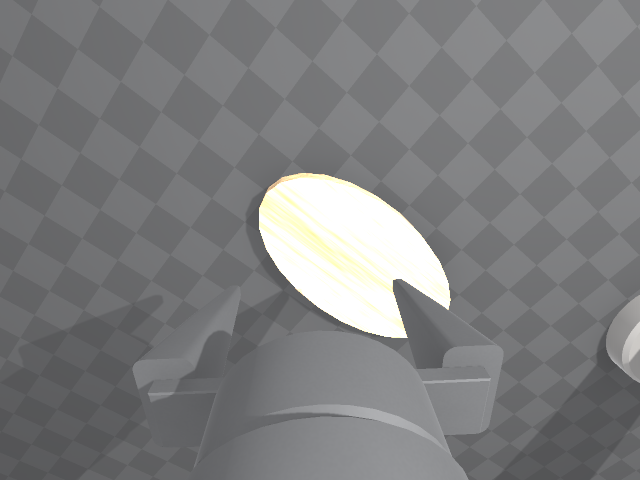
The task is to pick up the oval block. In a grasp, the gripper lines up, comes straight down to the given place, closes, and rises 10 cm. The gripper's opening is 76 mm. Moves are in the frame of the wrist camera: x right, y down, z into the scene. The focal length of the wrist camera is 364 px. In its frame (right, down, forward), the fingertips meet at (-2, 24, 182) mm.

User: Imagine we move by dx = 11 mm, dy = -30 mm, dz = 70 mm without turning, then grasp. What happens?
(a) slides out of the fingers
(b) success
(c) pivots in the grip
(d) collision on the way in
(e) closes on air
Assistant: d

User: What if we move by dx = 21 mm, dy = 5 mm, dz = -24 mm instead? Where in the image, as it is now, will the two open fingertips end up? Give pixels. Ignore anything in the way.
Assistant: (276, 310) and (452, 303)

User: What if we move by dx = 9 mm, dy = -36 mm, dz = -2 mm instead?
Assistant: (257, 219) and (410, 213)
